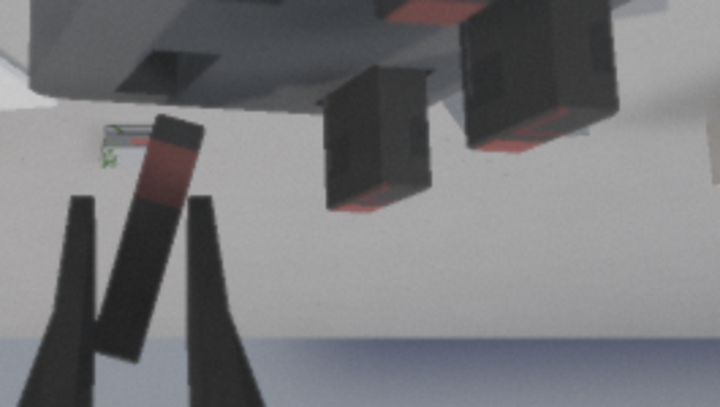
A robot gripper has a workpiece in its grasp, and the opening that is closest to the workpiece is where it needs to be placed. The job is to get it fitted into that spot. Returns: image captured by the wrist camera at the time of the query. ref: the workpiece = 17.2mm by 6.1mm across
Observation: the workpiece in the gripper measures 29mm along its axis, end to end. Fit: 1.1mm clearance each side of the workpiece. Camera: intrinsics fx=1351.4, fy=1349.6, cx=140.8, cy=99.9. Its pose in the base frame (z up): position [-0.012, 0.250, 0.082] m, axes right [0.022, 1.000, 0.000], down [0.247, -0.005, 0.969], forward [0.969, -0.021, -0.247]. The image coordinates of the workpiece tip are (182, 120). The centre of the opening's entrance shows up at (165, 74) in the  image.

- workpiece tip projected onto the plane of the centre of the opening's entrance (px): (181, 94)
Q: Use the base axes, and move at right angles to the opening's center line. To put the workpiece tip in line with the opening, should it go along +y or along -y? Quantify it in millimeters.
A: -y, 2 mm
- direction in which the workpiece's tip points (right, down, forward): [0.28, -0.96, 0.02]
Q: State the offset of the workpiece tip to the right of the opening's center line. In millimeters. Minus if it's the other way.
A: 2
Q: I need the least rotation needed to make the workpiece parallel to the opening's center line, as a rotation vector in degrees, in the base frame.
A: [-16, -13, 0]
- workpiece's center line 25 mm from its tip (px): (126, 313)
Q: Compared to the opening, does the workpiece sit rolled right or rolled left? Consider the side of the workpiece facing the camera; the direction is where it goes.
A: left
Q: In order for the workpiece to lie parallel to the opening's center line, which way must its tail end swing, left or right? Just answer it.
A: right
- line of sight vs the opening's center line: 74.6 degrees
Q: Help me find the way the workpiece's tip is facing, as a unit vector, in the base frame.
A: [-0.22, 0.28, -0.93]
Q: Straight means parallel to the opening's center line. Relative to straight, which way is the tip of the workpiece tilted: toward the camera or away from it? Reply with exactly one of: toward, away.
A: toward
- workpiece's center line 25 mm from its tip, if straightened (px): (183, 322)
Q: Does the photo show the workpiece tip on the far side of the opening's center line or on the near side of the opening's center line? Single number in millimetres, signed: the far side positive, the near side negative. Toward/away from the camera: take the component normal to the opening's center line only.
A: 10
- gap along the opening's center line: 3 mm
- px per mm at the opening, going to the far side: 2.2
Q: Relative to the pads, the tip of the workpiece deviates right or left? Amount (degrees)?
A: right, 16.1 degrees
